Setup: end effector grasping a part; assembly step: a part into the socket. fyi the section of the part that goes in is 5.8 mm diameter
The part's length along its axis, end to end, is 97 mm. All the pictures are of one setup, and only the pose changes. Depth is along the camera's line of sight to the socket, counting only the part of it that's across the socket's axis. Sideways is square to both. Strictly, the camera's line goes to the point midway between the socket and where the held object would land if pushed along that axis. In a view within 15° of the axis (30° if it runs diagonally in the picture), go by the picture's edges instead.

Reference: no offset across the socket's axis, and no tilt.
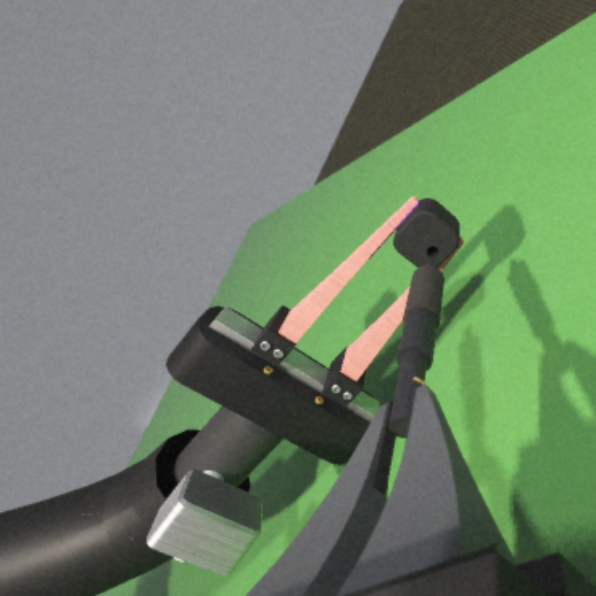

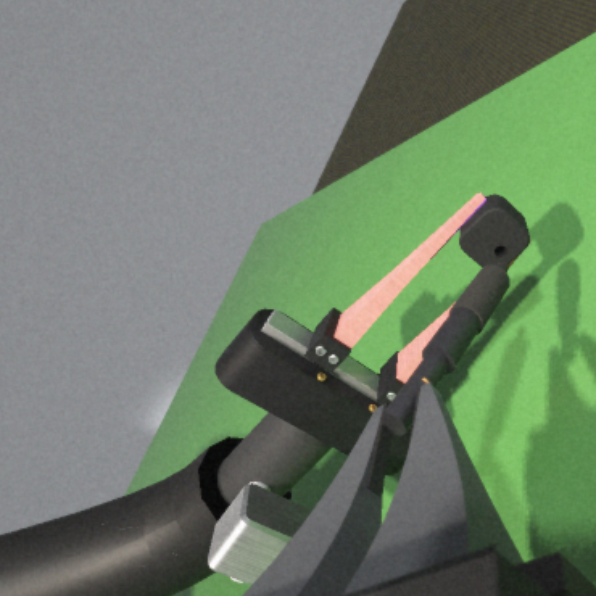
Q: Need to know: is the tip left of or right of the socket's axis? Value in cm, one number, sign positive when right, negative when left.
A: +0.01
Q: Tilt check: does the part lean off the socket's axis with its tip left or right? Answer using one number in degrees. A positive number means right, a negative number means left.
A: +23

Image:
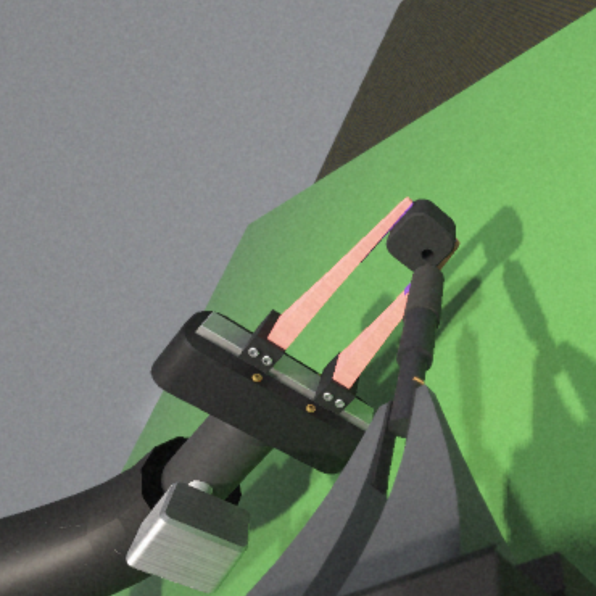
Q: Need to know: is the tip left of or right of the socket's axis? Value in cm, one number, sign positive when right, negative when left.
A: +0.23
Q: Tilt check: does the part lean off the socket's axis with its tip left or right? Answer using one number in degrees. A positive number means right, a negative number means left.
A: 0

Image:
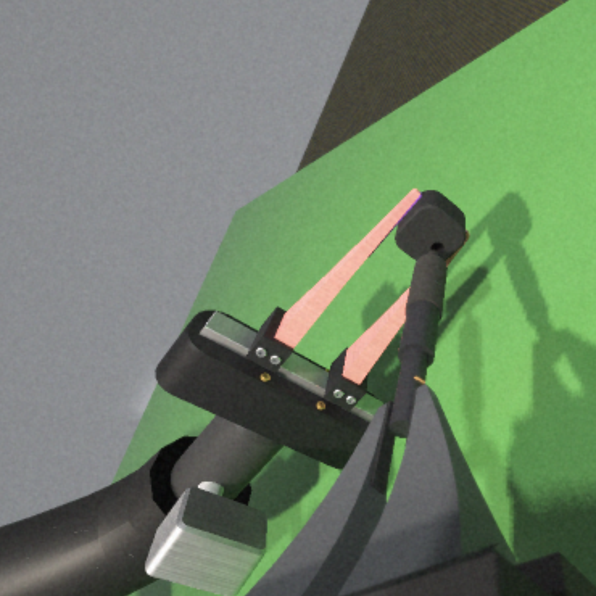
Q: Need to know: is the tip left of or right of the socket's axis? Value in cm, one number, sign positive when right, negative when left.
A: -0.19
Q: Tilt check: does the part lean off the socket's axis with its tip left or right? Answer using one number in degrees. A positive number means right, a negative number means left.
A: +3

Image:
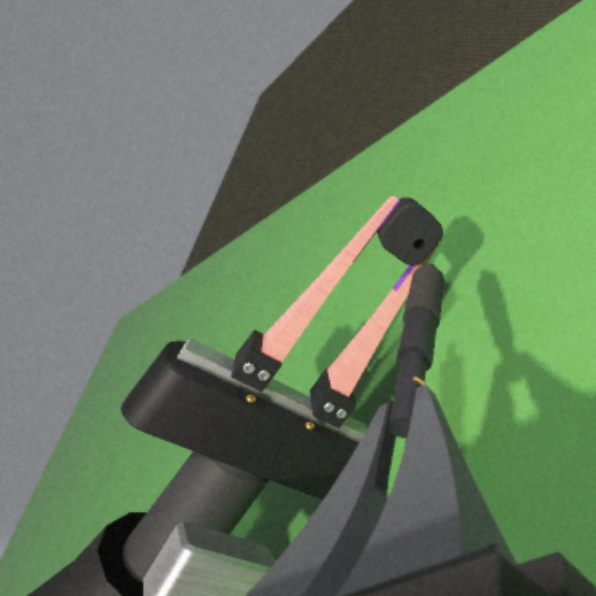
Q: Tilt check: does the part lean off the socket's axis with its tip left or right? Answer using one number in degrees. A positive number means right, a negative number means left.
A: +19

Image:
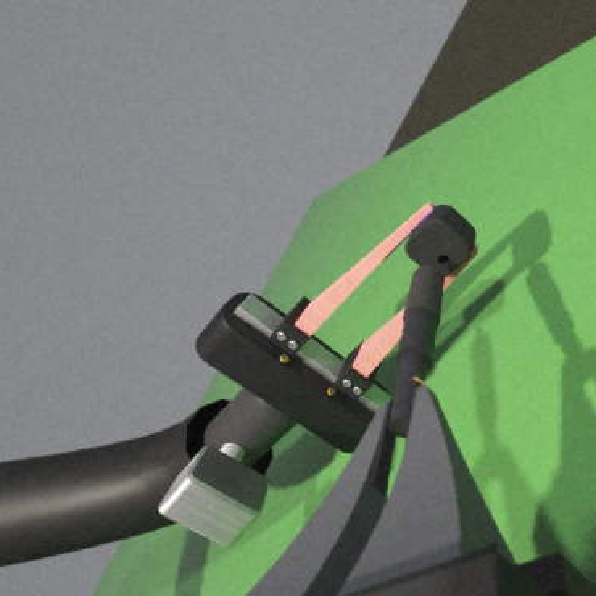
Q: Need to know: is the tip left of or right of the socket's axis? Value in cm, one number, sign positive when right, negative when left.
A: -0.50
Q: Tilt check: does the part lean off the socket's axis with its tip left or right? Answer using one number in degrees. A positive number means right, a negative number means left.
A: -7
